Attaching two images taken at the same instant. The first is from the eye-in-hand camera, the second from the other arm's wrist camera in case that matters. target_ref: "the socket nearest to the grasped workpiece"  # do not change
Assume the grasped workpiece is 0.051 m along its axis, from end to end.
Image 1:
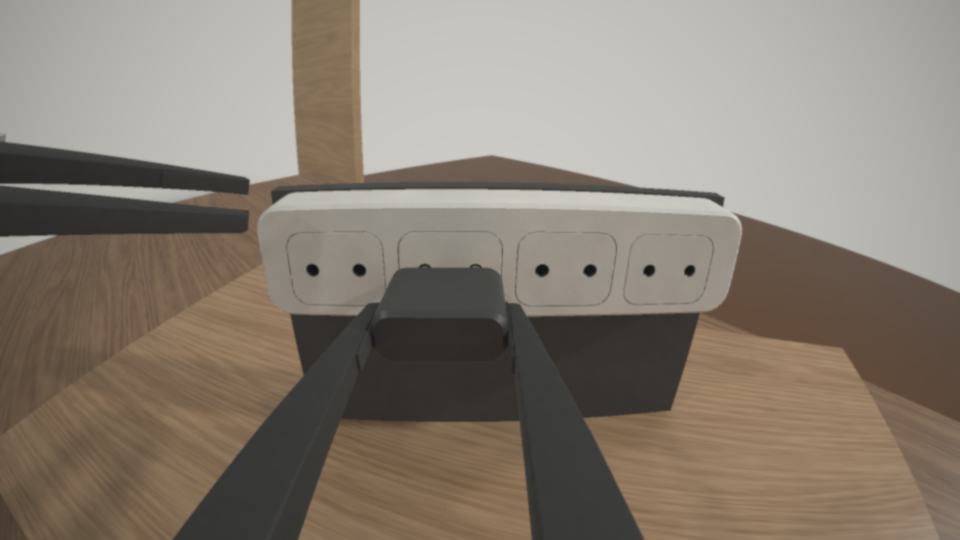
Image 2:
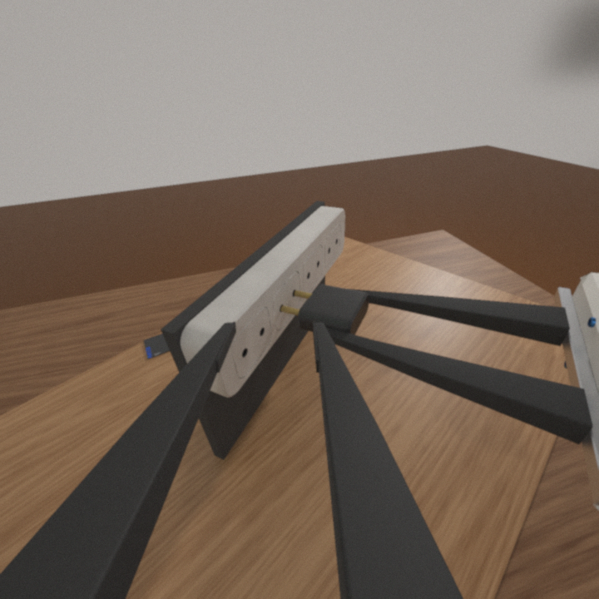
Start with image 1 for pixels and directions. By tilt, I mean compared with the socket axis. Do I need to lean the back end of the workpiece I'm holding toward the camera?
No.

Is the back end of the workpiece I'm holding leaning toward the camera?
Yes.

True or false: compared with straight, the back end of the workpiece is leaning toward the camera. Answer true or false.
true

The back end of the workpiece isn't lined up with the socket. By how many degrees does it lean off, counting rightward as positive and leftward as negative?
-2°

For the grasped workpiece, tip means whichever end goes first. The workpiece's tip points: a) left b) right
b

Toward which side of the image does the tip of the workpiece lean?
Right
